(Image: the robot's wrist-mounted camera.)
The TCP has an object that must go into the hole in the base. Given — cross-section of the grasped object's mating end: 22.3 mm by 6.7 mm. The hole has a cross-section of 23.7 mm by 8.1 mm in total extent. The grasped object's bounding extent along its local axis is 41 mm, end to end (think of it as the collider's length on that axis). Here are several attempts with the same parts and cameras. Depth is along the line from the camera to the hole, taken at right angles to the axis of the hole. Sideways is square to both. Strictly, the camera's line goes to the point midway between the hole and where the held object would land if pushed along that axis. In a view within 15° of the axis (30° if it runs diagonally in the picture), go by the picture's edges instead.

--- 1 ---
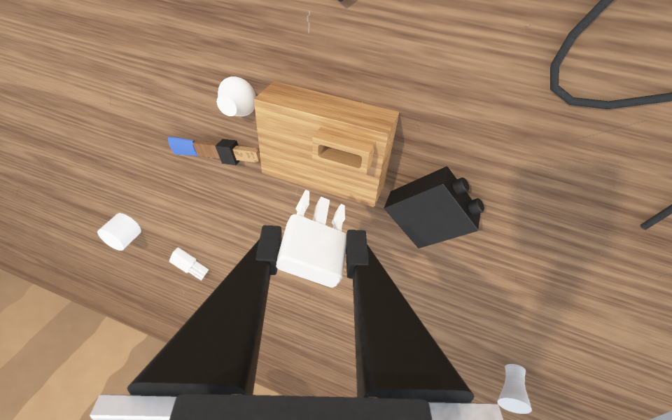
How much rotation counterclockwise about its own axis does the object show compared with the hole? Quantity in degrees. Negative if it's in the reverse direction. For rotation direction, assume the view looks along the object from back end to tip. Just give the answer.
-20

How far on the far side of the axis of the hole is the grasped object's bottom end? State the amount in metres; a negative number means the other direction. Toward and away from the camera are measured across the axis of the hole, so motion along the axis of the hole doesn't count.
0.005

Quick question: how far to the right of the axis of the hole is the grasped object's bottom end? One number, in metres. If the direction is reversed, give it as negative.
0.005
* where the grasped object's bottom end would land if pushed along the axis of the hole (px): (343, 167)
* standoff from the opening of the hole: 0.029 m

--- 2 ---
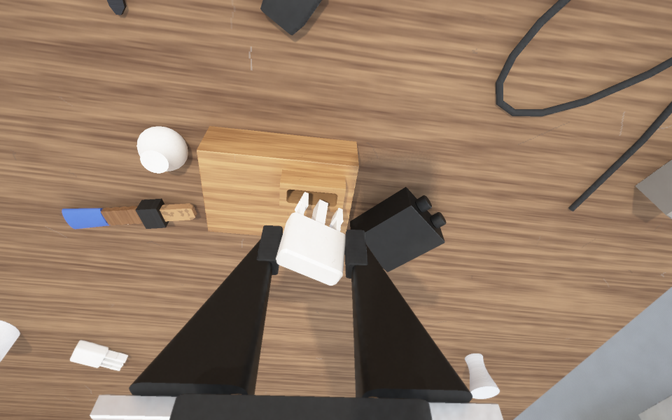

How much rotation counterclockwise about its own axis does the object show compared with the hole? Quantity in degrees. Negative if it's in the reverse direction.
-20

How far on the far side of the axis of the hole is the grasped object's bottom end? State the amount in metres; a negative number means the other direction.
0.003

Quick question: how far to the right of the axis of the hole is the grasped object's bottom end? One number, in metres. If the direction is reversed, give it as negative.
0.004
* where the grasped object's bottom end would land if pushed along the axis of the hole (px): (321, 204)
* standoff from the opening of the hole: 0.001 m

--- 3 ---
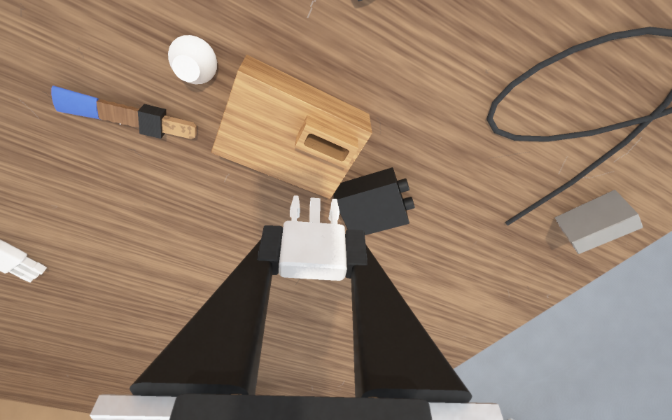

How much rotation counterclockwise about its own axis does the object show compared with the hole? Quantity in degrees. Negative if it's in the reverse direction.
20

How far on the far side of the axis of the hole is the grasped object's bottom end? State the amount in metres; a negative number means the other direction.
0.009

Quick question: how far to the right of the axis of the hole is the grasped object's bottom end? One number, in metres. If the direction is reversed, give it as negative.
-0.005
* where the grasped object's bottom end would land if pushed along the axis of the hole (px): (317, 162)
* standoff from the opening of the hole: 0.034 m

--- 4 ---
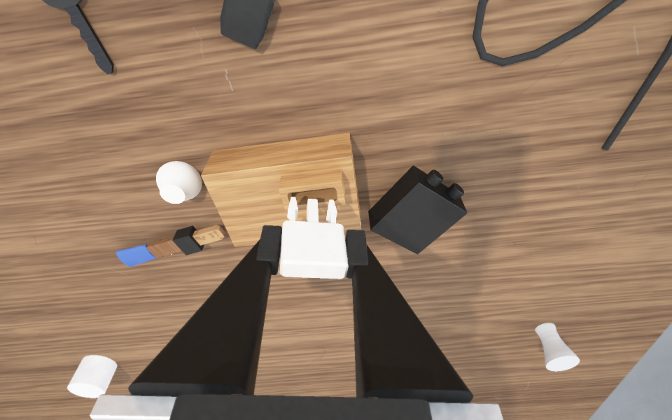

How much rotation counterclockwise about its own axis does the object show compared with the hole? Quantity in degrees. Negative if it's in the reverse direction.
-17

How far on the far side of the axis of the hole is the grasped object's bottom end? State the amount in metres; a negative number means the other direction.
0.000

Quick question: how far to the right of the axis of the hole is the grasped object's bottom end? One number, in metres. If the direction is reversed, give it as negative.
0.000
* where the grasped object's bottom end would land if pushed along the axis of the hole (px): (312, 196)
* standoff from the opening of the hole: 0.005 m

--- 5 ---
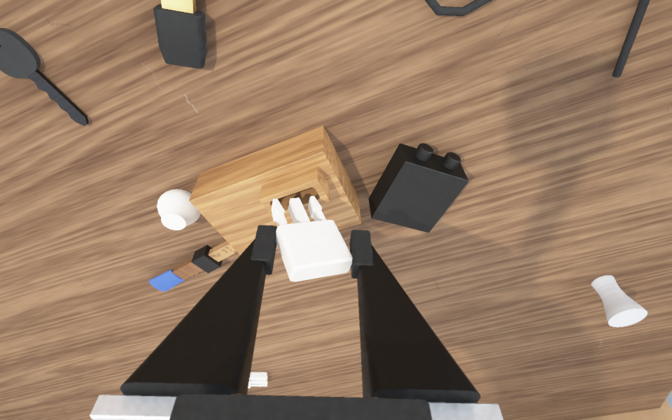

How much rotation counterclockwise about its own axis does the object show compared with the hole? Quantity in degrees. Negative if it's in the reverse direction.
-36

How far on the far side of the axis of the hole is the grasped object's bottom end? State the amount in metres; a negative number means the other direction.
-0.002

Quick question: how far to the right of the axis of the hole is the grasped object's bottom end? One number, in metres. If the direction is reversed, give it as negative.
-0.001
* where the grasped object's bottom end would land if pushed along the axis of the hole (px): (293, 197)
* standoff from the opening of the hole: 0.004 m

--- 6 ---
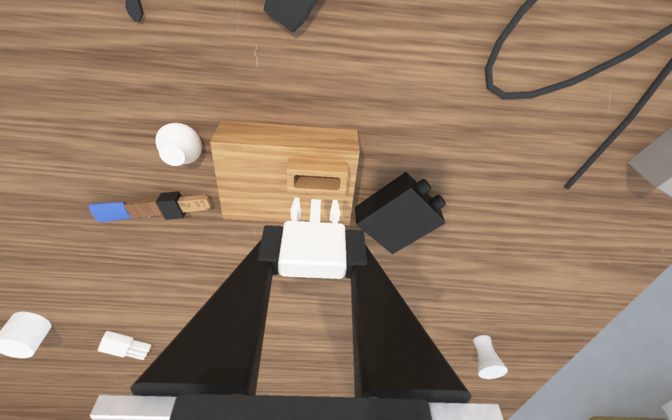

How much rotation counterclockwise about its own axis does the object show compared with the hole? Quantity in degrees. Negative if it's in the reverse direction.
0

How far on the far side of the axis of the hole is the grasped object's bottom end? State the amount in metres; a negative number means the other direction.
0.000

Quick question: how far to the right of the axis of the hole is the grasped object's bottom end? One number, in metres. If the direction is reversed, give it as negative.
0.000
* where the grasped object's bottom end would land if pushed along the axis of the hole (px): (317, 182)
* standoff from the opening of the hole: 0.017 m

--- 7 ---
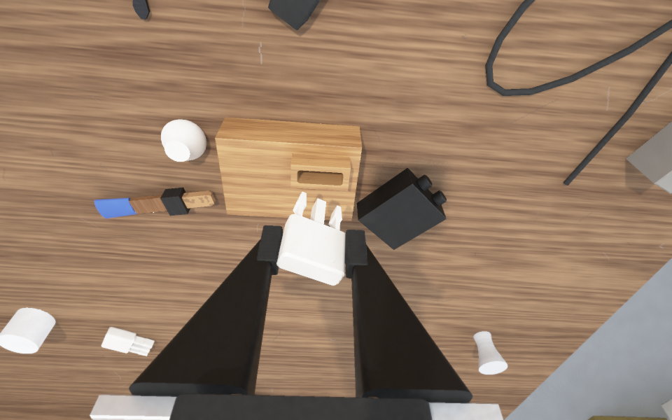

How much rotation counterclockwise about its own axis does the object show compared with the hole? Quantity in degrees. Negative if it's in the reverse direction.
-21

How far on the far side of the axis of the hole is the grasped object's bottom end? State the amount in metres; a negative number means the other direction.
0.000

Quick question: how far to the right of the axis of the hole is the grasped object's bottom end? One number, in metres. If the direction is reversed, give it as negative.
0.000
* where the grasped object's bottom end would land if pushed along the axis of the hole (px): (320, 178)
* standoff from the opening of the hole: 0.021 m

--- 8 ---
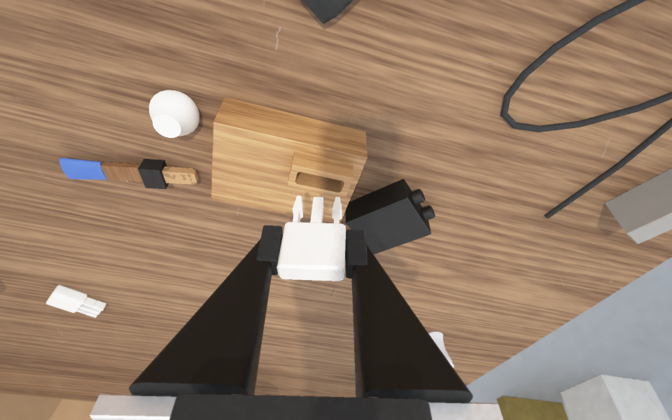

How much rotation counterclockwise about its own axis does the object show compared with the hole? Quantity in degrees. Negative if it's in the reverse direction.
15

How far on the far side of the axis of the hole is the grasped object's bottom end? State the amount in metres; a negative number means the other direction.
0.000

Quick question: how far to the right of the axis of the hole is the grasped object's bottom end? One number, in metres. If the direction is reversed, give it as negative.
0.000
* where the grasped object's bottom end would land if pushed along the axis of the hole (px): (320, 182)
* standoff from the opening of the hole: 0.013 m
